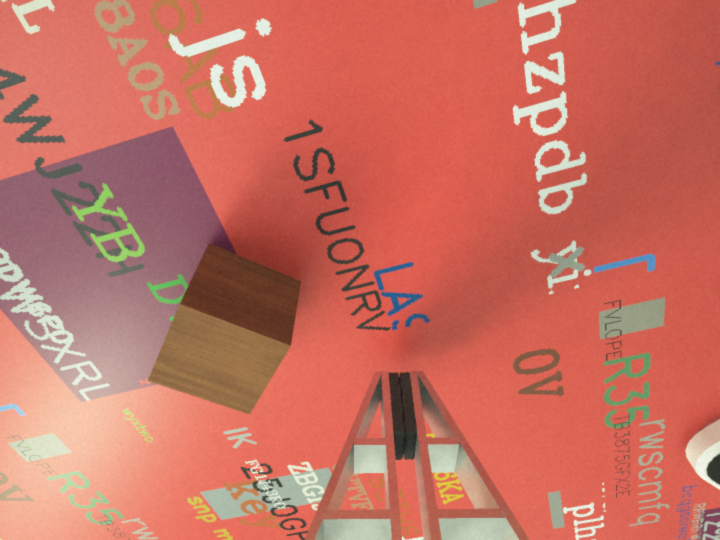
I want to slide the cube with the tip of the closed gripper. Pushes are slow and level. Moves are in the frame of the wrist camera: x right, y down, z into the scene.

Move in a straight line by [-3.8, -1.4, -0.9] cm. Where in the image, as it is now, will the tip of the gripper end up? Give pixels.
[229, 331]

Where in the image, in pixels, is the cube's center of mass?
[229, 327]

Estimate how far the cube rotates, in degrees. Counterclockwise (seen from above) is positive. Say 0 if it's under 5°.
-52
